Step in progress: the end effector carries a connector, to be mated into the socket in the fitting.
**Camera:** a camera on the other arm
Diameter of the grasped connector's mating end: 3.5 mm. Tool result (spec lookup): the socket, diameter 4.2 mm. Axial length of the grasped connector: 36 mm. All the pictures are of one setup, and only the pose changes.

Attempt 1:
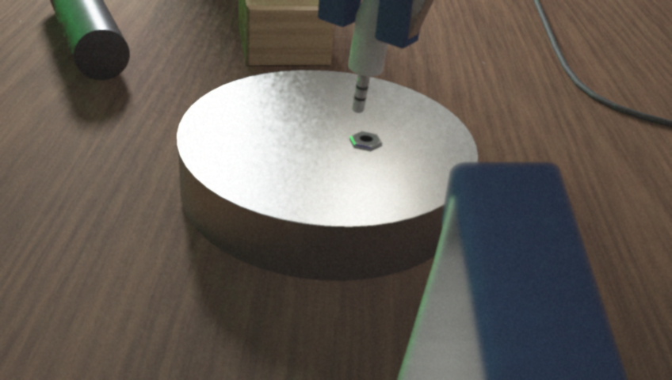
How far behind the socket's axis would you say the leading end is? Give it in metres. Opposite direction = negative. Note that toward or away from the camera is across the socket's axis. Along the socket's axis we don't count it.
-0.005
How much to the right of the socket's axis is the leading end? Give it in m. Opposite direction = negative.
-0.003
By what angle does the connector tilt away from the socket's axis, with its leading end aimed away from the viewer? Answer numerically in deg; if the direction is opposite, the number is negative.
2

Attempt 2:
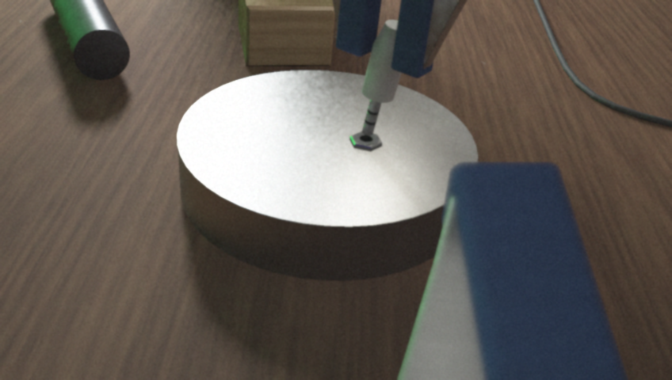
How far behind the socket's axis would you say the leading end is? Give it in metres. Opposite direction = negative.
0.000
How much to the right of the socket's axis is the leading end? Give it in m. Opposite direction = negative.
0.000
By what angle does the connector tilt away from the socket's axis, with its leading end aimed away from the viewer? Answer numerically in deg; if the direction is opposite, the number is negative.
2

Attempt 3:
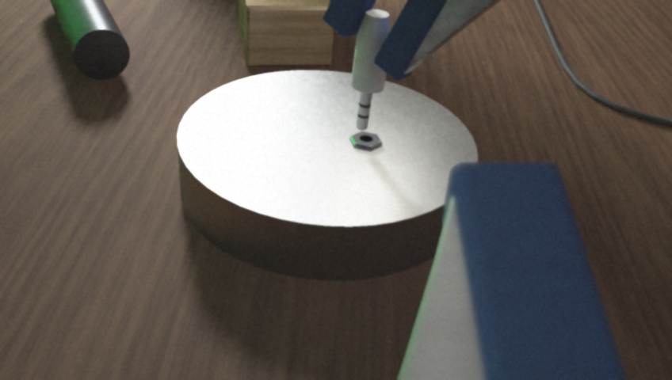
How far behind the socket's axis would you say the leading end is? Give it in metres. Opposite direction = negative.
0.000
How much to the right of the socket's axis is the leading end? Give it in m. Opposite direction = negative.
-0.002
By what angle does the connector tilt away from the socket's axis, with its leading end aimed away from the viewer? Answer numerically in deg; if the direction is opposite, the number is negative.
-1

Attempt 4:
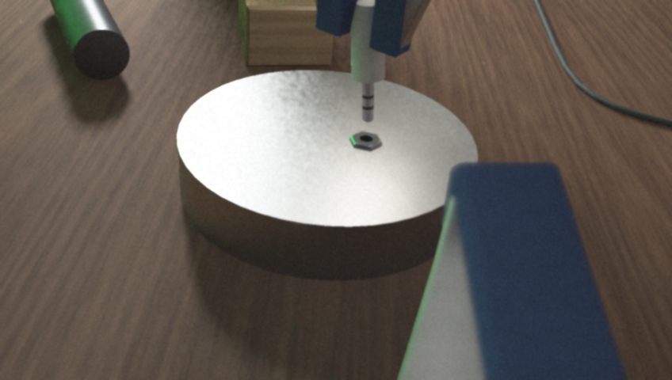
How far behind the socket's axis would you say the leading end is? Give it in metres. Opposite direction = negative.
0.003
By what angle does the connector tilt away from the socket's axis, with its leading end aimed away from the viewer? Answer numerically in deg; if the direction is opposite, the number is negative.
-3

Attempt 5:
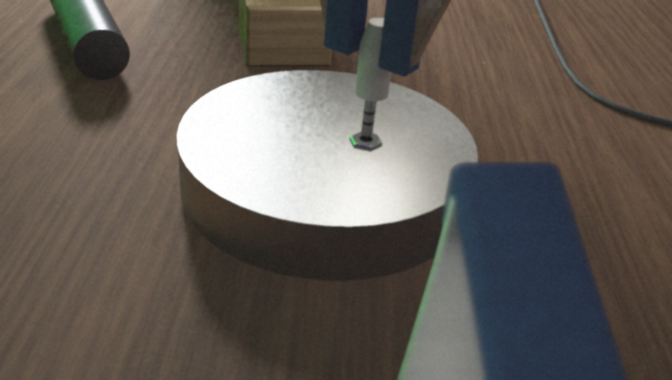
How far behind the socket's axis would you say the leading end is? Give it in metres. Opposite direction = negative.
0.000
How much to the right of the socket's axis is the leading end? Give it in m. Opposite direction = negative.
0.000
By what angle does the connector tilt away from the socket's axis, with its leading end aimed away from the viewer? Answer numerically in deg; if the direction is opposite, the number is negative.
0

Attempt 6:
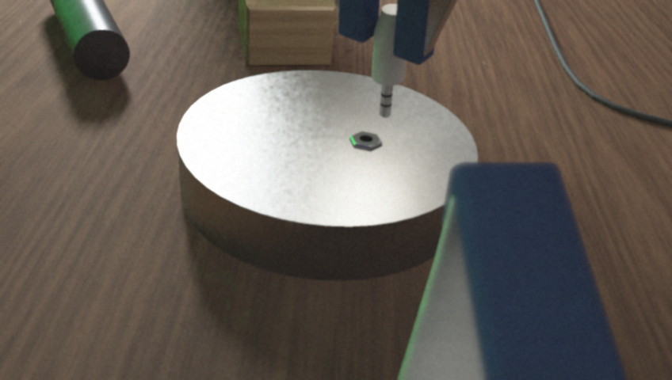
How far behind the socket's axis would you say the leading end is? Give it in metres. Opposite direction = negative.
0.008
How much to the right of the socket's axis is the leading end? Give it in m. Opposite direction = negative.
0.005
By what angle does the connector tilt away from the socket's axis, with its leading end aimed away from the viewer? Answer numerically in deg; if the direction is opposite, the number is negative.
7

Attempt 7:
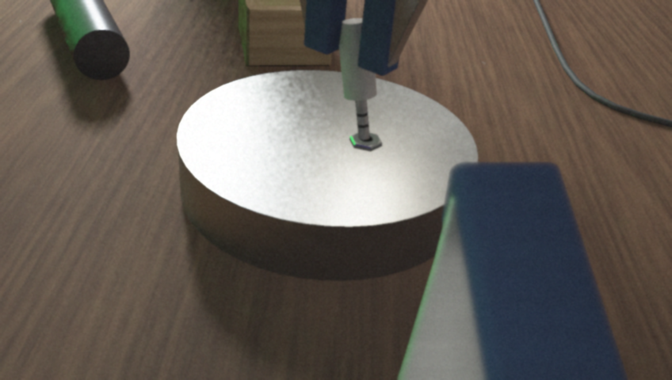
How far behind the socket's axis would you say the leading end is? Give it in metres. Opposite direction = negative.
-0.001
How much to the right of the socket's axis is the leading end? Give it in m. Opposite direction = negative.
-0.001
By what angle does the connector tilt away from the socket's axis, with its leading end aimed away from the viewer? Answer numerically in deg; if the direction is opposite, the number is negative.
-7

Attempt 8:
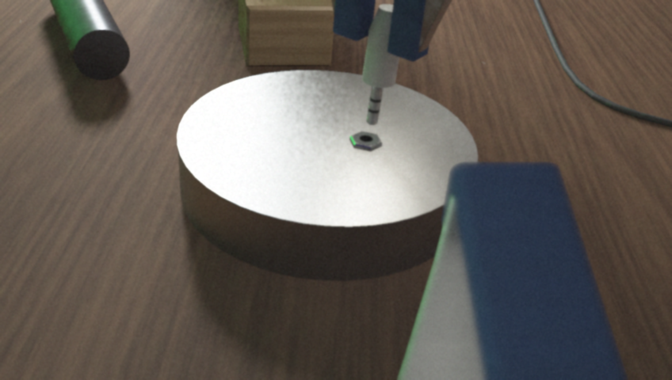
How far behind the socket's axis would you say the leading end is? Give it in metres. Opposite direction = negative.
0.002
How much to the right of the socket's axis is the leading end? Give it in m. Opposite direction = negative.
0.001
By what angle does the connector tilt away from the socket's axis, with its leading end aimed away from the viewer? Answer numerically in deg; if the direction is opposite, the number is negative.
-3
